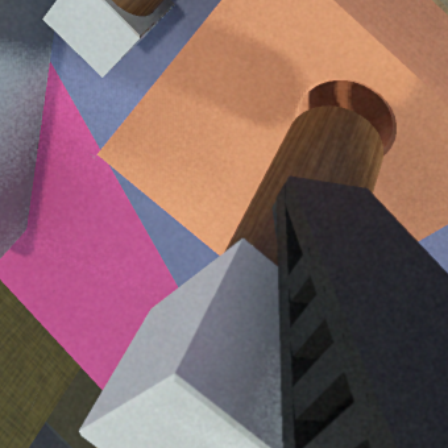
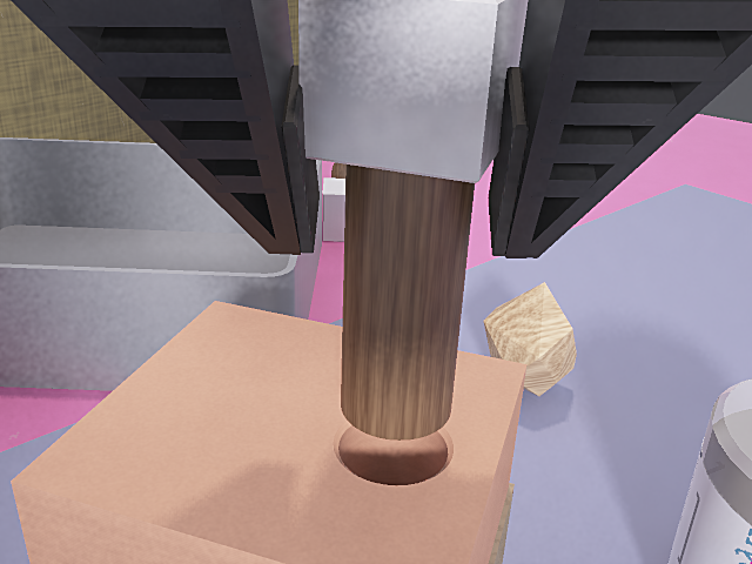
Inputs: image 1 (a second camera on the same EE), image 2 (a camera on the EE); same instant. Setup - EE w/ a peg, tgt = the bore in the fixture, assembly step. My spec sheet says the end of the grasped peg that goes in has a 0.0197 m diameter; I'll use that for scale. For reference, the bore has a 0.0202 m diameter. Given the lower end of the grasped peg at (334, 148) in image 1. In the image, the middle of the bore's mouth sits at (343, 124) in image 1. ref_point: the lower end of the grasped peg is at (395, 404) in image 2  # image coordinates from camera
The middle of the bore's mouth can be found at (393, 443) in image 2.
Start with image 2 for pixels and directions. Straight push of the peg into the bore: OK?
Yes. It's lined up and straight, so slide it straight in.
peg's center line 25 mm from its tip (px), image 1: (301, 228)
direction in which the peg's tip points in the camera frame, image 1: [0.36, -0.57, 0.74]
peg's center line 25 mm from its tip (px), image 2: (403, 280)
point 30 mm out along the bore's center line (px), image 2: (401, 300)
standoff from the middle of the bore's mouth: 8.9 mm
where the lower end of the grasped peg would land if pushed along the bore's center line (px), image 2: (393, 444)
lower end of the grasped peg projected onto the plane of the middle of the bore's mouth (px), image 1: (343, 124)
